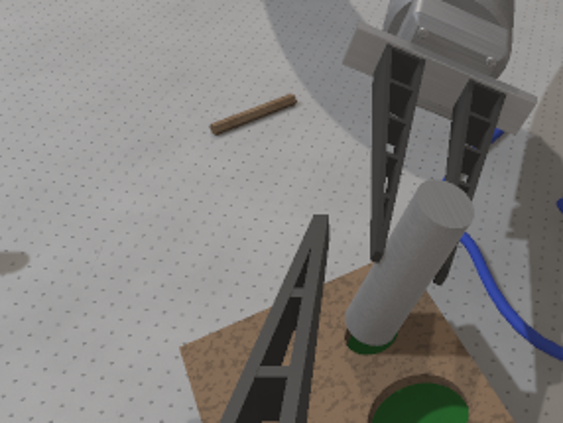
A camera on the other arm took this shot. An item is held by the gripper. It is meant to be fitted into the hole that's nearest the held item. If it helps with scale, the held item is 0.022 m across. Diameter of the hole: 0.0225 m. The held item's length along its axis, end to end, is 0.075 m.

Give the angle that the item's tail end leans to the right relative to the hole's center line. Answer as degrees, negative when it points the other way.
29
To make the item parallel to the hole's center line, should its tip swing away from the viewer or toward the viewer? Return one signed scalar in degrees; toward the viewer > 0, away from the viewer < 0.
15
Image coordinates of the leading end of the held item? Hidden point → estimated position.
(370, 322)
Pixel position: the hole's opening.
(371, 333)
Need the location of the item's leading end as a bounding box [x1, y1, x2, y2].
[345, 299, 396, 345]
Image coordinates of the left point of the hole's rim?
(345, 342)
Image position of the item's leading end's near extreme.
(375, 345)
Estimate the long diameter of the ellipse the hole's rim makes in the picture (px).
55 px
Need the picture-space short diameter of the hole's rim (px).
41 px
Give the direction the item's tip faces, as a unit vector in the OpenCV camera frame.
[-0.40, 0.63, 0.66]
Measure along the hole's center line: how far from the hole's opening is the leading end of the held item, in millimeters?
7.0 mm
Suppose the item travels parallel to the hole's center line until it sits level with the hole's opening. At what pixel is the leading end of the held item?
(374, 333)
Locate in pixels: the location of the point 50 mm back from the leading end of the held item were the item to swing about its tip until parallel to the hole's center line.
(343, 233)
